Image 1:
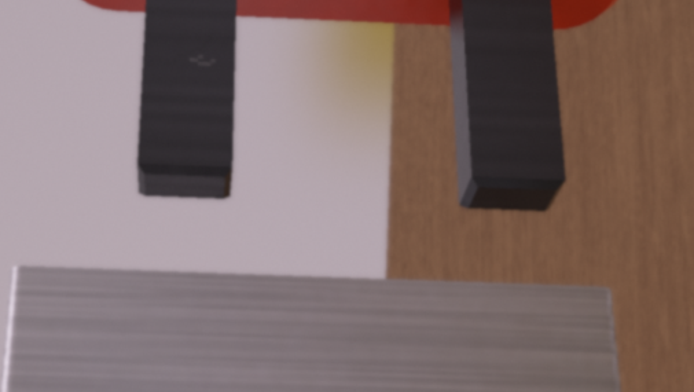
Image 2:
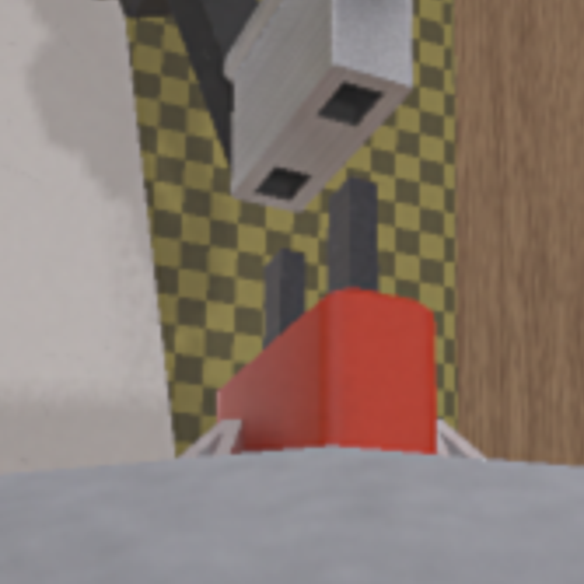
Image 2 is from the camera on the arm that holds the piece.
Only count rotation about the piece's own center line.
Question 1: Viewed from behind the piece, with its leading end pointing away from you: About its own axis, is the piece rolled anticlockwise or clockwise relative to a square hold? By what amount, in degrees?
clockwise, 25 degrees
